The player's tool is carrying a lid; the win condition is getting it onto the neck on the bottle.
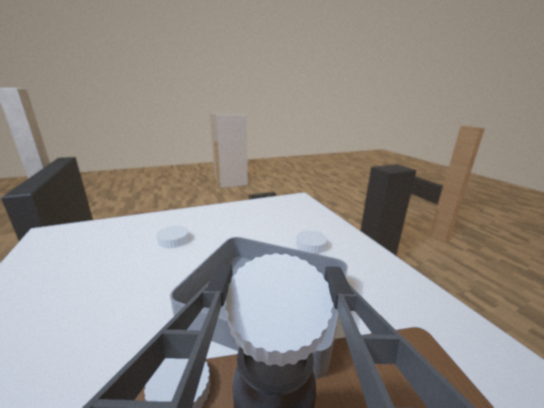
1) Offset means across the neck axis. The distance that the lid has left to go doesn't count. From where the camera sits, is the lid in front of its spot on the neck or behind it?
in front
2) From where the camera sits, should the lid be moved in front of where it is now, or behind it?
behind
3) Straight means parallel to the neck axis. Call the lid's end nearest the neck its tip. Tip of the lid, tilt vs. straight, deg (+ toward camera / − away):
-17°
